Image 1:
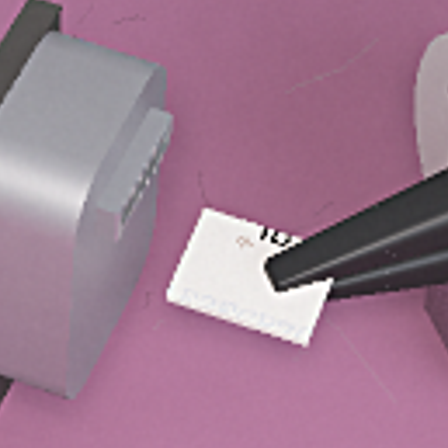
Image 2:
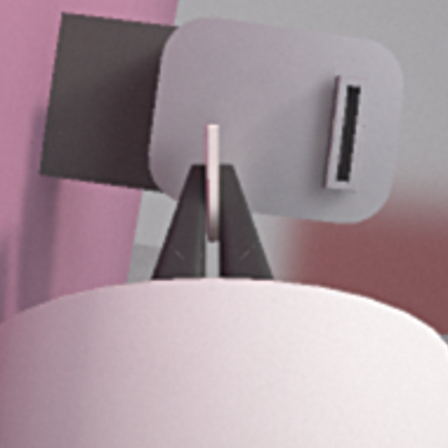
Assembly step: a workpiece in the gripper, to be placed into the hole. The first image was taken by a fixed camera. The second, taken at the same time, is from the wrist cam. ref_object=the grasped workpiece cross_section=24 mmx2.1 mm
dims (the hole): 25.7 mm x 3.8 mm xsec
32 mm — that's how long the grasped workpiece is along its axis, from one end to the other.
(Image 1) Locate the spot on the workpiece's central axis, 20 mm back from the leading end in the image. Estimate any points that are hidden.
(271, 281)
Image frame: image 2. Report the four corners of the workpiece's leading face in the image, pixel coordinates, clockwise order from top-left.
(204, 124), (212, 124), (212, 219), (204, 219)
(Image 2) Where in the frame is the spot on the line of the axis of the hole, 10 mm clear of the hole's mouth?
(357, 133)
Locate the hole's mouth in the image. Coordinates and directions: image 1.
(145, 177)
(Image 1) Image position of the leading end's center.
(185, 253)
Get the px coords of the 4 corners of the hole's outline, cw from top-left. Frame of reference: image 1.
(168, 130), (167, 142), (121, 227), (122, 214)
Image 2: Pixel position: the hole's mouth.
(348, 133)
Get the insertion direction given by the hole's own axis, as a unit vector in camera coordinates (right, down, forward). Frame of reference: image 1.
[-0.92, -0.27, 0.28]
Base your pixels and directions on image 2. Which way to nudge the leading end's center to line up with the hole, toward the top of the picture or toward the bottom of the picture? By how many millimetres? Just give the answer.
up, 9.7 mm
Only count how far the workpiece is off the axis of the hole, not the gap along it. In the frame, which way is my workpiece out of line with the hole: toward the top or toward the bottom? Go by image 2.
bottom
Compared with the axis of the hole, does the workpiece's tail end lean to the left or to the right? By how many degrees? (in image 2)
right, 0.7°
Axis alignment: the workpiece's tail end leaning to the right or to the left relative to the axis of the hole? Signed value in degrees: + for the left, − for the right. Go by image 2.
-0.7
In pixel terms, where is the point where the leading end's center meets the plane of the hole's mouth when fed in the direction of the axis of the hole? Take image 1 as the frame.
(161, 245)
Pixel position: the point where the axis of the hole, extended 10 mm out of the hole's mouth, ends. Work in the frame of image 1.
(190, 193)
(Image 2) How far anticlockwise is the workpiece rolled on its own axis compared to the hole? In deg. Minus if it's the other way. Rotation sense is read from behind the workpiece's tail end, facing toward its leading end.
+7.6
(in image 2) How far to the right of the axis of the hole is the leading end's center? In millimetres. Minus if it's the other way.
-37.3
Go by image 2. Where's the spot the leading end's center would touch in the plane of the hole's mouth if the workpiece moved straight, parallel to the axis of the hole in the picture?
(207, 171)
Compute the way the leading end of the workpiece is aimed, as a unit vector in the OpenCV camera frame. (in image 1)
[-0.93, -0.25, 0.28]
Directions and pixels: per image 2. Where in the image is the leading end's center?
(208, 172)
